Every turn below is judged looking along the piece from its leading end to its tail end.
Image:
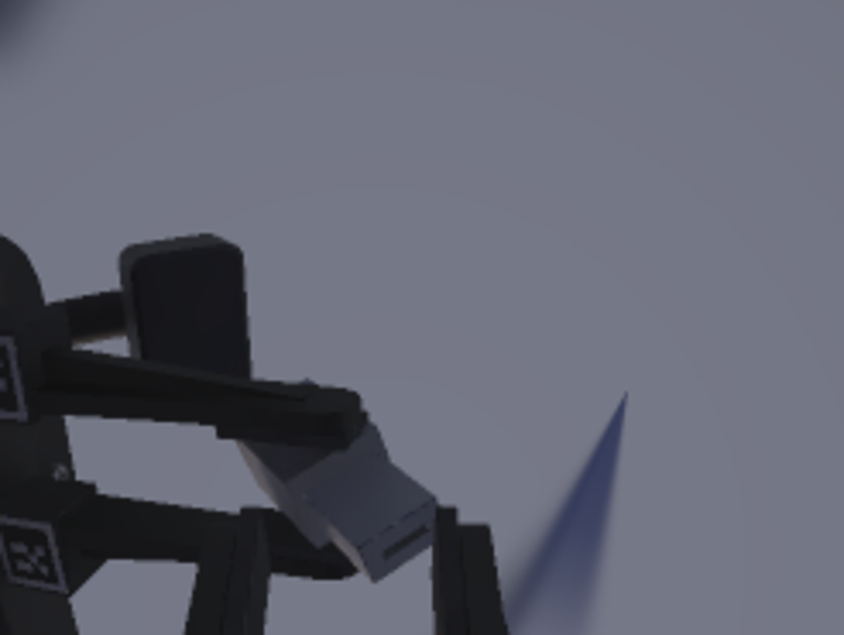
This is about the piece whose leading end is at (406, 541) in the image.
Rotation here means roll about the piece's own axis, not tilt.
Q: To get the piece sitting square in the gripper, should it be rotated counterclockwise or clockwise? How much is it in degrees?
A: 20 degrees clockwise
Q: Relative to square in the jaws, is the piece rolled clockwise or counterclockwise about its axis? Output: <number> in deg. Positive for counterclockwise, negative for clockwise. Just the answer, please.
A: 20
